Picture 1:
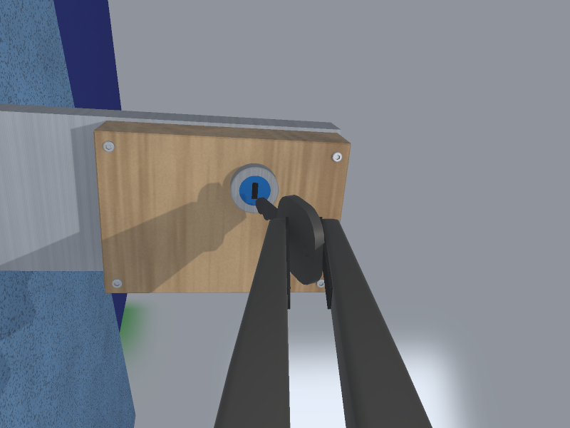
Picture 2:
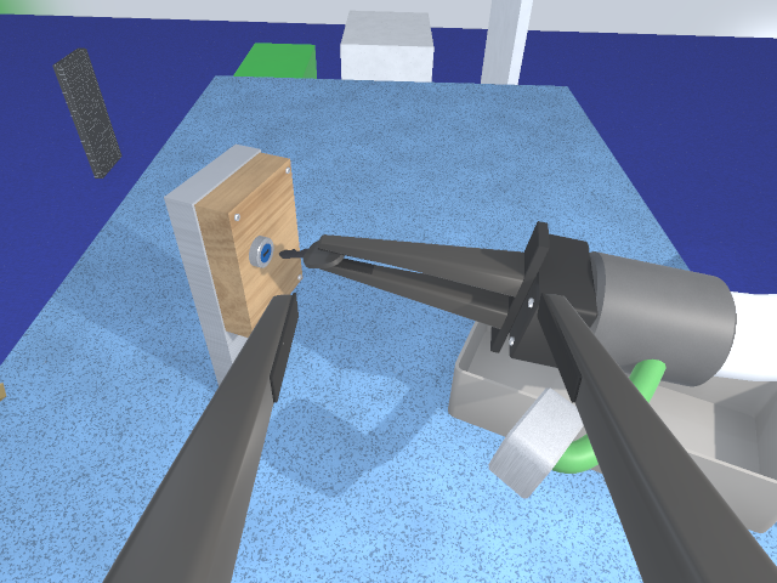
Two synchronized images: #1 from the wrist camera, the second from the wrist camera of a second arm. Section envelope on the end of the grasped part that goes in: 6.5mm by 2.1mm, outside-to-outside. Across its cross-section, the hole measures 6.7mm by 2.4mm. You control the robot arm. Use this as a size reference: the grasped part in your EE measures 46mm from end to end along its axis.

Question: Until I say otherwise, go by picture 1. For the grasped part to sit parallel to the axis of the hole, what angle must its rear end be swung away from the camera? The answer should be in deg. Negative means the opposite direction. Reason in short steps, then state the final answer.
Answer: Tip at (258,202)
30 mm back along its center line: (294,234)
If it were straight, that would be at (266,235)
The difference has a component of 8.5 px away from the camera
At about 2.83 px/mm, that's 8.5 / 2.83 = 3.0 mm
Its rear end leans asin(3.0 / 30) = 6° that way, so its tip points towards the camera
=> -6
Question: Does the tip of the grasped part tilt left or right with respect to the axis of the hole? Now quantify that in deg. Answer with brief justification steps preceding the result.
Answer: Tip at (258,202)
30 mm back along its center line: (294,234)
If it were straight, that would be at (266,235)
The difference has a component of 26.8 px right
At about 3.13 px/mm, that's 26.8 / 3.13 = 8.6 mm
Its rear end leans asin(8.6 / 30) = 17° that way, so its tip points left
=> Left, 17°
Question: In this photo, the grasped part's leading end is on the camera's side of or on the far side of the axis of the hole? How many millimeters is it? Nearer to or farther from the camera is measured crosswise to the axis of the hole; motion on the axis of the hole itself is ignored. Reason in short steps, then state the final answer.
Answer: Picture 1: tip at (258,202), hole at (254,190)
Picture 2: tip at (280,254), hole at (265,253)
Let g be the gap along the axis, d the offset away from picture 1's camera, and s the offset to the right in picture 1
s ≈ 0.0 mm
In picture 1 it looks 4.7 mm out along the axis: 0.33 g + 0.94 d = 4.7
In picture 2 it looks 8.3 mm out along the axis: 0.88 g + 0.24 d - 0.4 s = 8.3
Solving: g = 8.9 mm, d = 1.9 mm
=> Far side, 1.9 mm
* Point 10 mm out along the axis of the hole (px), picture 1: (257,199)
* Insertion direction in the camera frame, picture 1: [-0.13, -0.36, 0.92]
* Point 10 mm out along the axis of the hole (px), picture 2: (280,256)
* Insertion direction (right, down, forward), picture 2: [-0.94, -0.25, 0.25]
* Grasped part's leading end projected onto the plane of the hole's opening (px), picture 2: (267,250)
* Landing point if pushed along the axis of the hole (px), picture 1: (256,195)
